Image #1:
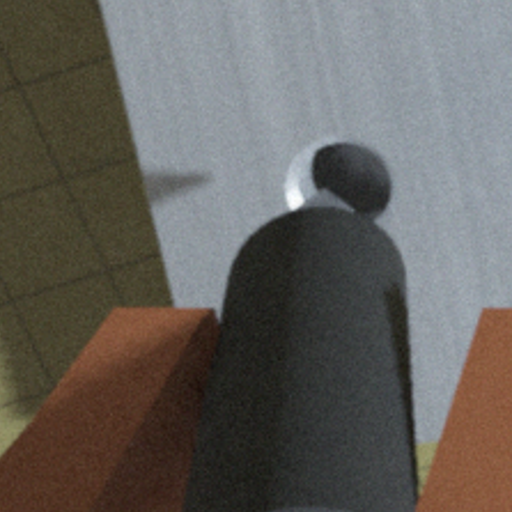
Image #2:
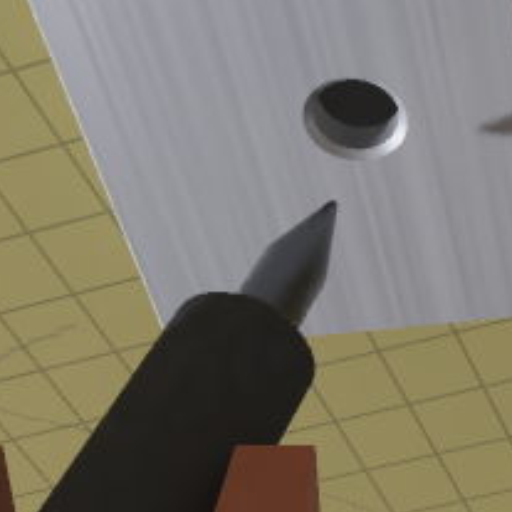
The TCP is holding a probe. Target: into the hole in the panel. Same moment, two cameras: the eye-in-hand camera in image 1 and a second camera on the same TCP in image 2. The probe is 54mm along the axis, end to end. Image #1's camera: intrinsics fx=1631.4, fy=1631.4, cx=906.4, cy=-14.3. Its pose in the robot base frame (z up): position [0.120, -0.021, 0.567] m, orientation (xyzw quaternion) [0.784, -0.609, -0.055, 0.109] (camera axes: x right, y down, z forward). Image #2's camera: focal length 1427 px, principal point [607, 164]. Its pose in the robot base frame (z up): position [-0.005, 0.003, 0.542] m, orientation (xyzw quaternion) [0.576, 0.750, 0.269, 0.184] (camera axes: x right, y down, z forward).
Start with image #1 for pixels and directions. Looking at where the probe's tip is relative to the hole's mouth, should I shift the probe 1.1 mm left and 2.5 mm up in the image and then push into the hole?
Not yet. That move goes the wrong way. Tilt the probe's rear end 15.3° left, pivoting on its tip. Shift the probe 1.1 mm left and 2.5 mm down in the image. Then guide it straight in.
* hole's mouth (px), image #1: [342, 189]
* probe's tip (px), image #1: [323, 194]
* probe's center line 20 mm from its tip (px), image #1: [316, 309]
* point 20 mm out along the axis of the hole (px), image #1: [253, 299]
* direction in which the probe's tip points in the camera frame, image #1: [-0.31, -0.23, 0.92]
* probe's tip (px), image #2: [333, 203]
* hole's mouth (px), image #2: [355, 119]
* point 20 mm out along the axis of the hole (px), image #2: [325, 286]
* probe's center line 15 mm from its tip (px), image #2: [253, 334]
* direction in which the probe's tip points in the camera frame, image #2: [0.23, -0.59, 0.77]
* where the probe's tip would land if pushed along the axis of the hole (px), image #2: [344, 144]
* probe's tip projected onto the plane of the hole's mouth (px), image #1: [354, 157]
